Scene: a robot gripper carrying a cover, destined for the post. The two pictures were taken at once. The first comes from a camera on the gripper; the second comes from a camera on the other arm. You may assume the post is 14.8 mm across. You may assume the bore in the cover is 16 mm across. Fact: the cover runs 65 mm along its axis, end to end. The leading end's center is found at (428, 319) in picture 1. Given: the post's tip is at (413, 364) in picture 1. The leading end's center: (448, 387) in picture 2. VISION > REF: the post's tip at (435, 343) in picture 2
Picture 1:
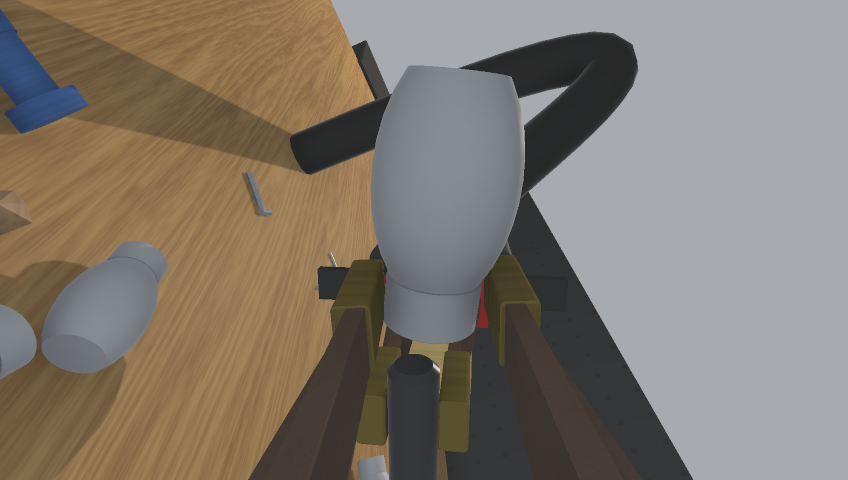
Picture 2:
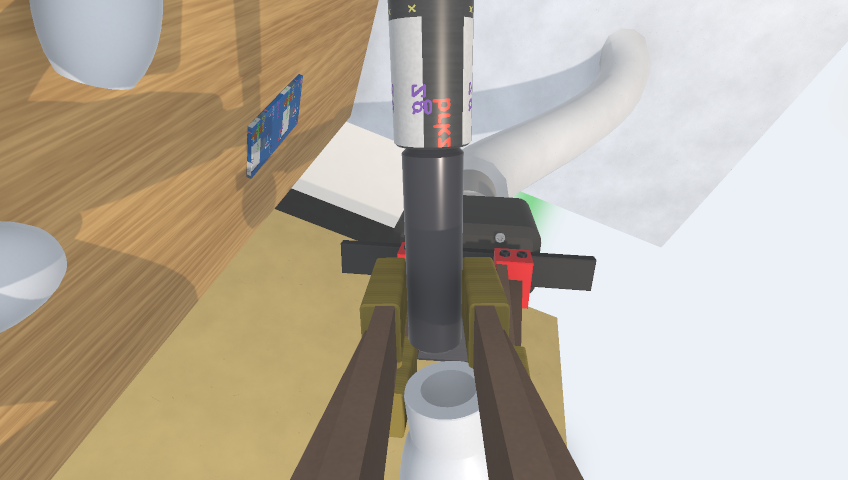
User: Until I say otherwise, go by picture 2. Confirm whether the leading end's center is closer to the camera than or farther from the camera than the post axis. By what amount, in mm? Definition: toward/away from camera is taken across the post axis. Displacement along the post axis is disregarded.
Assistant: closer, 4.7 mm
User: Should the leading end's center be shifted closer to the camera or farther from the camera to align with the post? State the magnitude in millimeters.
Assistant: farther, 4.7 mm
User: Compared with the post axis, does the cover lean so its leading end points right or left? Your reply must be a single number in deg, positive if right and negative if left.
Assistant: -6
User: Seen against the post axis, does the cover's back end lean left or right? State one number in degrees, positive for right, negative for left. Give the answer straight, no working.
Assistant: 6
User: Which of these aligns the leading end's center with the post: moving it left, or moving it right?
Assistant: left
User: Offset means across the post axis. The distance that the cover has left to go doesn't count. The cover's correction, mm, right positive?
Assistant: -3.8 mm
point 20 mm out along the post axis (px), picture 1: (413, 298)
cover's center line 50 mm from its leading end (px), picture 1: (451, 136)
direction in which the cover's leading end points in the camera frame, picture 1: [-0.10, 0.94, 0.32]
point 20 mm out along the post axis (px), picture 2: (435, 400)
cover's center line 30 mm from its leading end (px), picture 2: (458, 467)
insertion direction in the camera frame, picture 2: [-0.02, -0.93, -0.37]
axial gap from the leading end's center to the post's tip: 11.5 mm
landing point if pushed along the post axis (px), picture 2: (448, 353)
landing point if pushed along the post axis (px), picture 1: (428, 355)
